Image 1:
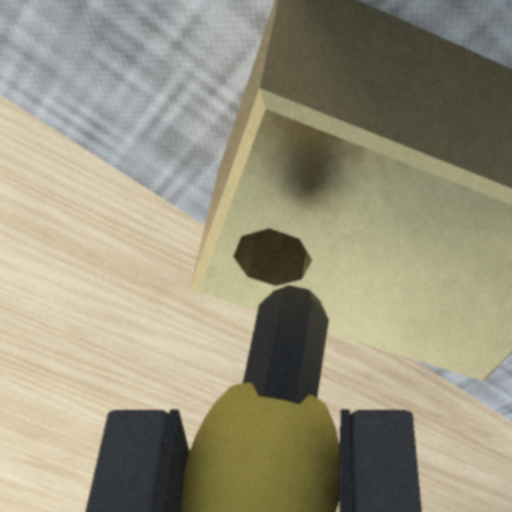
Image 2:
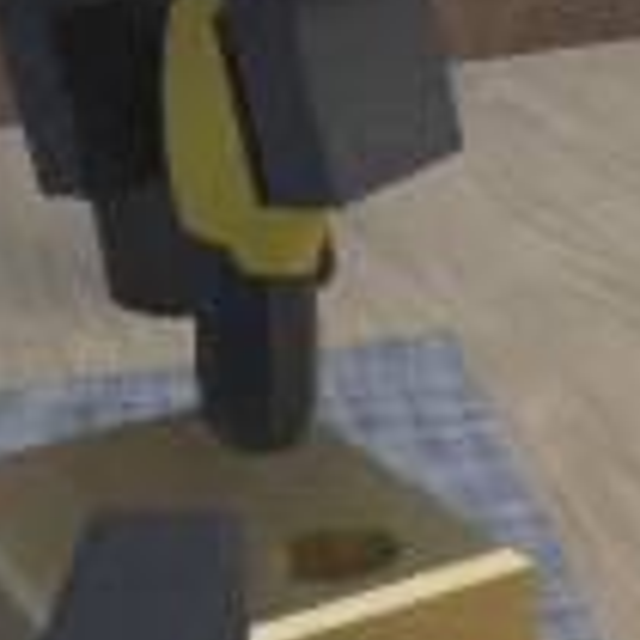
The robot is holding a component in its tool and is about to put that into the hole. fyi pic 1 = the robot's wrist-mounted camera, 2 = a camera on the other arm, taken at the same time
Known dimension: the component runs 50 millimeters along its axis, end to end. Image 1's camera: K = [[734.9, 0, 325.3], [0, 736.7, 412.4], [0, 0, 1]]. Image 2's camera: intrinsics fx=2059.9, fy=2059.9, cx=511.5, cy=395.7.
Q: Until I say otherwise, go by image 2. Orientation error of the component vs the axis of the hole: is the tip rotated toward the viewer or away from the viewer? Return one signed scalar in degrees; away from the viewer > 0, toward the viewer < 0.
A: -0.8
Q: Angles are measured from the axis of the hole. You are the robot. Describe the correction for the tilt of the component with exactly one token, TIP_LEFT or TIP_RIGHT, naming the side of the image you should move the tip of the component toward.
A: TIP_RIGHT
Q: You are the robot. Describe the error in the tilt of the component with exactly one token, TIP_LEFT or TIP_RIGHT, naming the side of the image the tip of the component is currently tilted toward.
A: TIP_LEFT
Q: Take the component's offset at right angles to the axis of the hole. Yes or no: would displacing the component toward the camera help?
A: Yes
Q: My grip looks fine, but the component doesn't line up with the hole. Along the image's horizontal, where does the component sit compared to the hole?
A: To the left of it.
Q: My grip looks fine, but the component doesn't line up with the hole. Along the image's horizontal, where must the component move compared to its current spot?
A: To the right of it.
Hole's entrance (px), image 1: (272, 258)
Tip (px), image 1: (295, 301)
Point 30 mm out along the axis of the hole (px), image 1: (252, 384)
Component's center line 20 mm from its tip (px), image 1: (278, 396)
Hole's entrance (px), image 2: (336, 553)
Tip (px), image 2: (261, 440)
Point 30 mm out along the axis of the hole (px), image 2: (305, 297)
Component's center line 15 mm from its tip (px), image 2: (256, 308)
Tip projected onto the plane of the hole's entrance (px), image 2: (276, 553)
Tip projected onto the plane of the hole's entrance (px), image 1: (302, 247)
